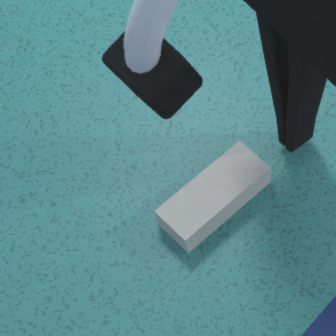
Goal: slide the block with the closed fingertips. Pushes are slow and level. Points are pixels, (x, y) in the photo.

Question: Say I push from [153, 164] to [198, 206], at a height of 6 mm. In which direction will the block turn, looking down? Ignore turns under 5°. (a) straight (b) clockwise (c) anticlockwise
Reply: c
